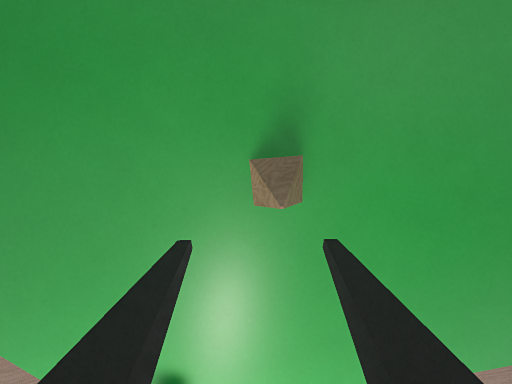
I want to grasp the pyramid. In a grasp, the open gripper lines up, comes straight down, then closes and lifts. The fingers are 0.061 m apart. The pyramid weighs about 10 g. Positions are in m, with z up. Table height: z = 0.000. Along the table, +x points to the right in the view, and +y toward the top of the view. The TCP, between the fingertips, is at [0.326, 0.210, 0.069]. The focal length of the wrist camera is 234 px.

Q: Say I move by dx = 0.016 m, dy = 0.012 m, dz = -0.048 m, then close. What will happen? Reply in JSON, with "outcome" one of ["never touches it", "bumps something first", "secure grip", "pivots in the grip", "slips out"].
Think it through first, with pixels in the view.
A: Open fingertips: [233, 178] and [331, 177]
Their height above the table: 0.021 m
Way in: clear.
Between the pads: nothing. They close 0.001 m to the side of it.
Answer: {"outcome": "never touches it"}

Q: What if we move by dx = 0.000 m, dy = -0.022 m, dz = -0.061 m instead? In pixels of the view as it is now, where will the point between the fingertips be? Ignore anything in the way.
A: [256, 212]

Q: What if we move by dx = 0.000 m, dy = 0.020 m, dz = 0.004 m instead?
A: [257, 210]
